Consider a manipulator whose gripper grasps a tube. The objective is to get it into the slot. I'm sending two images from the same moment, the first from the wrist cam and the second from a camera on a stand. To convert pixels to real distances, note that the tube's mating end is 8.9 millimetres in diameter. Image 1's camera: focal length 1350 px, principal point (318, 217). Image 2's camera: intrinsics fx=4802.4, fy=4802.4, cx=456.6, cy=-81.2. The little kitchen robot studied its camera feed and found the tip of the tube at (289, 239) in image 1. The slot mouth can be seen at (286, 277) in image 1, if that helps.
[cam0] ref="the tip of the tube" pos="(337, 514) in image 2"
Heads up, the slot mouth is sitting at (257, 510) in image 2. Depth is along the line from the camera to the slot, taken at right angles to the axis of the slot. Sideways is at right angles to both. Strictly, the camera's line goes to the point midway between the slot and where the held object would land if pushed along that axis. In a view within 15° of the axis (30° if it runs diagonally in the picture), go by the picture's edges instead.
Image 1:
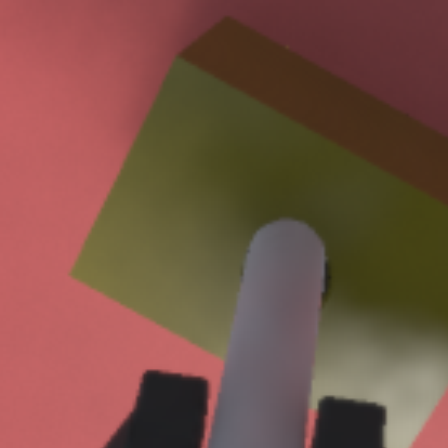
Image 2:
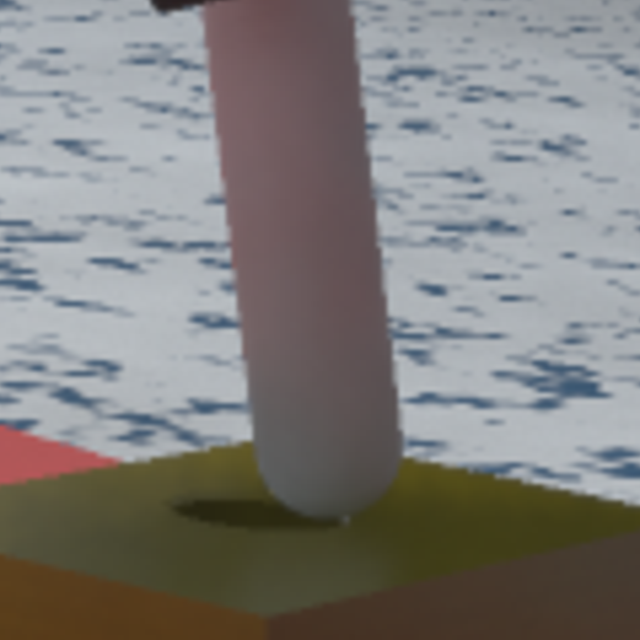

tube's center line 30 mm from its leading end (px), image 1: (264, 395)
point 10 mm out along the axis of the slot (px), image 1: (270, 309)
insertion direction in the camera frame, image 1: [0.16, -0.31, 0.94]
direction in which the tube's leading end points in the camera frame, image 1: [0.06, -0.49, 0.87]
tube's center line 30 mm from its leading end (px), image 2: (278, 24)
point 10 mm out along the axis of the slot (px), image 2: (271, 346)
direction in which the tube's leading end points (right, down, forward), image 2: [0.11, 0.98, 0.14]
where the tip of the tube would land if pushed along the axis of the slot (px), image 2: (336, 520)
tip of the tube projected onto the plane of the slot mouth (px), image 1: (290, 238)
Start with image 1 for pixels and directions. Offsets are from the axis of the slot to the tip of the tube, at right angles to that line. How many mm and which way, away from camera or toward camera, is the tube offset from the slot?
4.6 mm toward the camera.
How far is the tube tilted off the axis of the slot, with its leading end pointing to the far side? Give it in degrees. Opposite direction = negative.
-8
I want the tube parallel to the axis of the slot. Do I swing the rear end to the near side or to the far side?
near side
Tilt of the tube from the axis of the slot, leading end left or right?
left
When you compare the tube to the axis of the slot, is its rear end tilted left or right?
right
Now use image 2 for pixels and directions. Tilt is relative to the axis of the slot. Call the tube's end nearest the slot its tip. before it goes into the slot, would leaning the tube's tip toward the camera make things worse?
no
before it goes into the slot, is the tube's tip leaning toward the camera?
no
